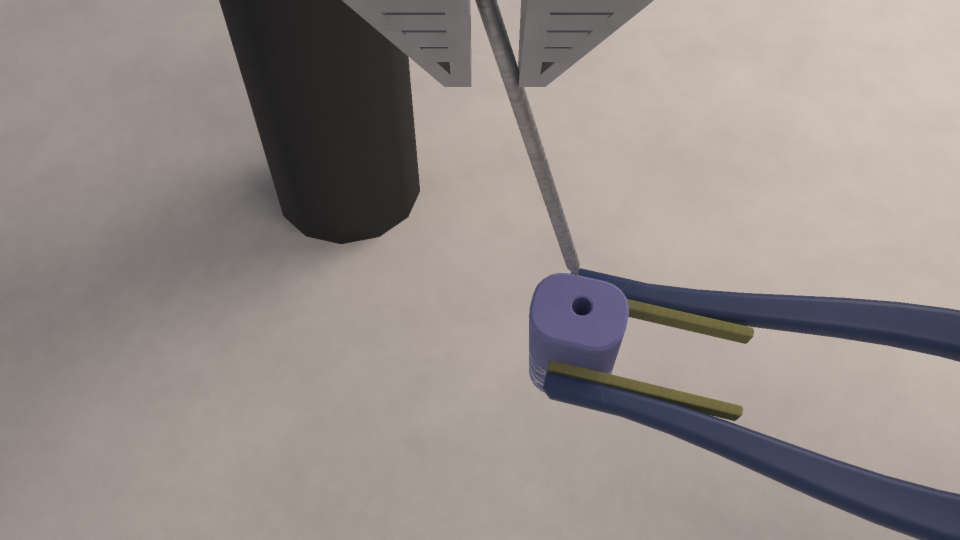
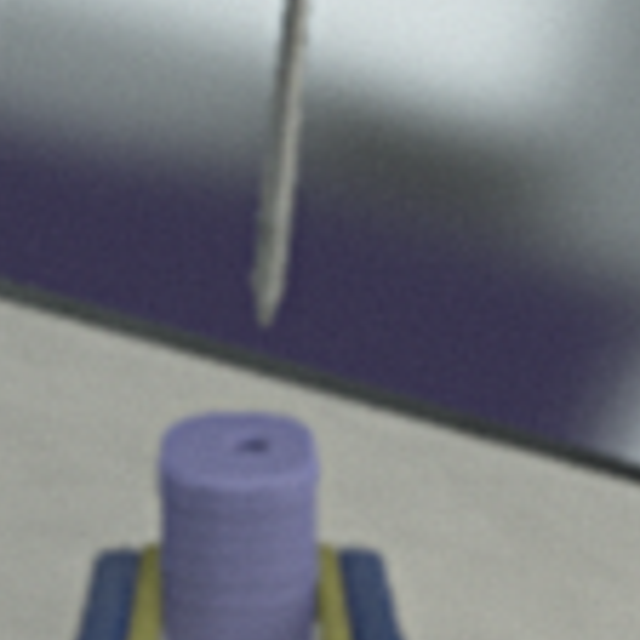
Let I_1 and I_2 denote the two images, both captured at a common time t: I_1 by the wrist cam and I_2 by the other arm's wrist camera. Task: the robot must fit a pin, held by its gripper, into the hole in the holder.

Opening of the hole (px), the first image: (581, 305)
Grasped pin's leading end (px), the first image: (576, 275)
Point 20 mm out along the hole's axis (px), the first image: (588, 267)
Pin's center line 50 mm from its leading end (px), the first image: (518, 99)
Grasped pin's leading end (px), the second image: (264, 326)
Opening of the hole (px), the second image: (247, 443)
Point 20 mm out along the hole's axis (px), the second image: (247, 240)
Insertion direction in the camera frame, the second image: [0.01, 0.88, 0.47]
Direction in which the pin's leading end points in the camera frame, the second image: [-0.10, 0.97, 0.23]
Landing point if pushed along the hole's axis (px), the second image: (263, 436)
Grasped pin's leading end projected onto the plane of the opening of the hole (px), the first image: (573, 296)
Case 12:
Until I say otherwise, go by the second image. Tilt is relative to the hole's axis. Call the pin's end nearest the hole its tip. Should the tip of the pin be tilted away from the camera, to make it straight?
Yes
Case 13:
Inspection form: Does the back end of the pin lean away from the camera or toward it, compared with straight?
The back end leans 15° away from the camera.
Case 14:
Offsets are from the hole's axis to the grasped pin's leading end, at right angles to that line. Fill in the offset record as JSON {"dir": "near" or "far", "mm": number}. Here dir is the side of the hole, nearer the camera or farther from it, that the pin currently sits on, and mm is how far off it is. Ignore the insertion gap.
{"dir": "far", "mm": 2}
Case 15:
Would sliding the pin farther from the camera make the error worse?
Yes
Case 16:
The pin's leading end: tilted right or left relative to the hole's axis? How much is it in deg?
Left, 6°
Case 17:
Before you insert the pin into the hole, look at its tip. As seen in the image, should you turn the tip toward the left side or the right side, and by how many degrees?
The right side, 6 degrees
